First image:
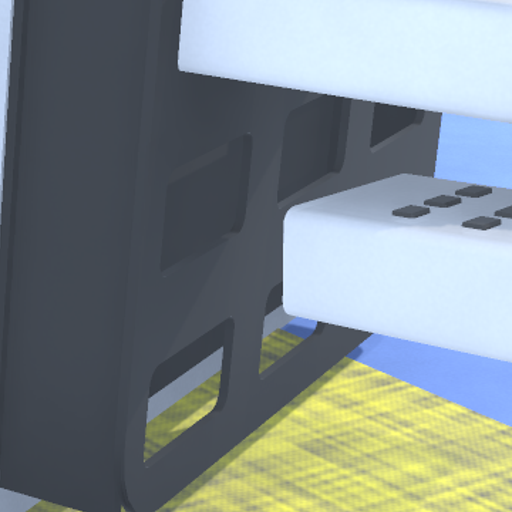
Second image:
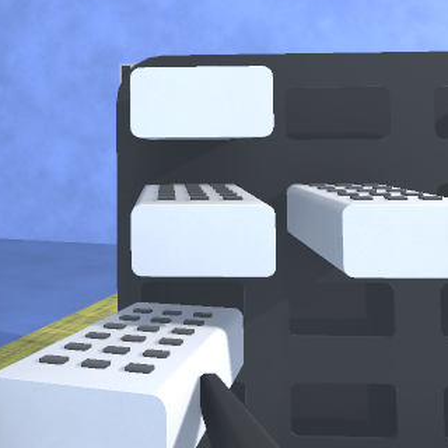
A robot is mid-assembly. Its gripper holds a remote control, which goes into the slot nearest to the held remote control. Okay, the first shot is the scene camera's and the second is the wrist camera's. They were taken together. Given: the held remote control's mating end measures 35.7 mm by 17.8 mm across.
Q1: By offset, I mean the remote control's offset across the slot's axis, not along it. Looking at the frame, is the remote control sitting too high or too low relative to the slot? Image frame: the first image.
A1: Too low
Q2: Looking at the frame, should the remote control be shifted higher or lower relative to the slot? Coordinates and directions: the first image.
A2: Higher
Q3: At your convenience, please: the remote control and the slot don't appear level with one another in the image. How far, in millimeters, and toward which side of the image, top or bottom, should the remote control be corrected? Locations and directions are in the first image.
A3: Toward the top, 1.9 mm
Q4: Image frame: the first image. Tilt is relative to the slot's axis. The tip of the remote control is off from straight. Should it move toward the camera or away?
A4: toward
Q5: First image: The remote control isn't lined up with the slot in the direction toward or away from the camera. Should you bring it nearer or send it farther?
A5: Farther
